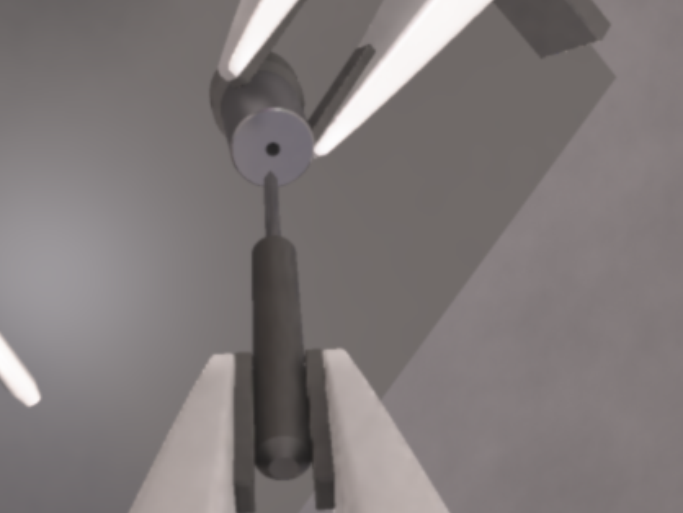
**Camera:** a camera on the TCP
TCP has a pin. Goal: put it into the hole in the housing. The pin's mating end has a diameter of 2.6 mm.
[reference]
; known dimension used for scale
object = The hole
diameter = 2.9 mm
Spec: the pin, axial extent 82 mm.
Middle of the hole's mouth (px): (273, 149)
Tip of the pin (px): (270, 171)
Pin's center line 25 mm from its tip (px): (273, 238)
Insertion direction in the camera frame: [-0.18, -0.56, 0.81]
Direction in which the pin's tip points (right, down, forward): [-0.07, -0.59, 0.81]
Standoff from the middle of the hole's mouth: 10 mm
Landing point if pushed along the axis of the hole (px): (263, 149)
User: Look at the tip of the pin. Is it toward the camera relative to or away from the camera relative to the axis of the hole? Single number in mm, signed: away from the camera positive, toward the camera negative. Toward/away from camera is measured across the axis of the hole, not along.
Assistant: -1
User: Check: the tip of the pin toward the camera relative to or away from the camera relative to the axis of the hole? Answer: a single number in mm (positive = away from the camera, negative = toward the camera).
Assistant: -1
